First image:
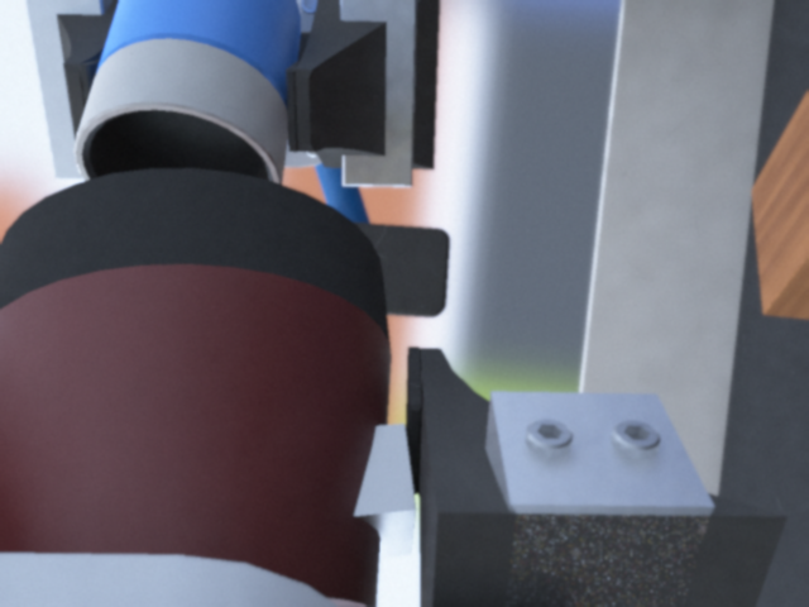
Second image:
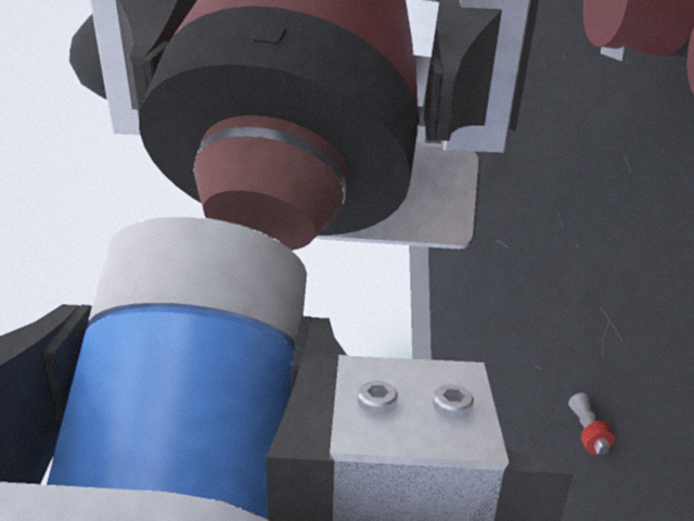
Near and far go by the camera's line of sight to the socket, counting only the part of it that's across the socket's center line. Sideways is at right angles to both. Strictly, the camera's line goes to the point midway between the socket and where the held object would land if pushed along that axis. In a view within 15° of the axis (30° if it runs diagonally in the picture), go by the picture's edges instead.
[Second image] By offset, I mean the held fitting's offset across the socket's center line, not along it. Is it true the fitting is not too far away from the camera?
No

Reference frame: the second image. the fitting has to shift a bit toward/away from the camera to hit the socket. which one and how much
toward, 2.8 mm

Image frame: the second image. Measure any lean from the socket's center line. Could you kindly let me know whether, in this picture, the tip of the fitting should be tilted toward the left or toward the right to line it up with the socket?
The tip should be tilted toward the right.

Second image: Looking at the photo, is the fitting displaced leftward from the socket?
No
